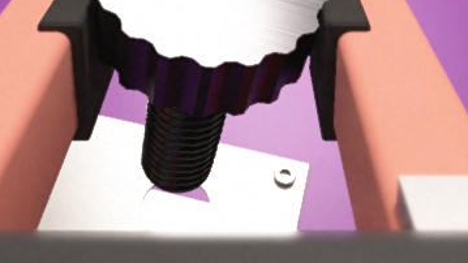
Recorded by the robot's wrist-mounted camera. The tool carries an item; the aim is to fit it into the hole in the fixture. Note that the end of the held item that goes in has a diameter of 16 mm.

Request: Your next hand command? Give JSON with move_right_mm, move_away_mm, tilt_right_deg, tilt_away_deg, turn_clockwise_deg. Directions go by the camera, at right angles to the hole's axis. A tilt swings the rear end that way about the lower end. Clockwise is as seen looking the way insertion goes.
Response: {"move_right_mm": 0.0, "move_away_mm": -1.1, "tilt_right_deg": -5, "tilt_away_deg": 0, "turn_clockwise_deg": 0}
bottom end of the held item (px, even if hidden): (176, 162)
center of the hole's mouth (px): (176, 207)
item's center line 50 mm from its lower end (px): (205, 9)
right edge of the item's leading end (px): (209, 164)
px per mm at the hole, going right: 4.3
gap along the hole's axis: 17.8 mm
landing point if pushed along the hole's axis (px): (176, 202)
